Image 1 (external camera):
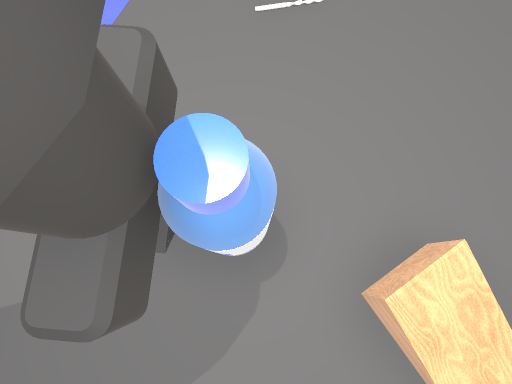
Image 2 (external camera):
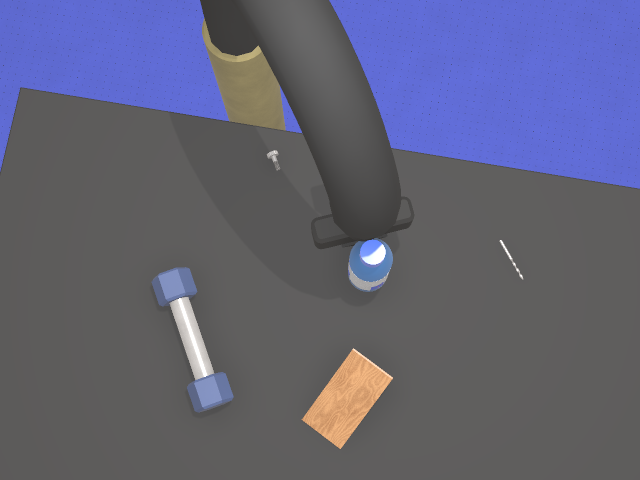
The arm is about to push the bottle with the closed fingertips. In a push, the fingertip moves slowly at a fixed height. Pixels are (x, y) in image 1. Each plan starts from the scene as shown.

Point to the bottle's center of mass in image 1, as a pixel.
[225, 205]

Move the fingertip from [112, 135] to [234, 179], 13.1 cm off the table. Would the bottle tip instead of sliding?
Yes

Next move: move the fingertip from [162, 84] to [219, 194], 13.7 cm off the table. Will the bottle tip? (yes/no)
yes
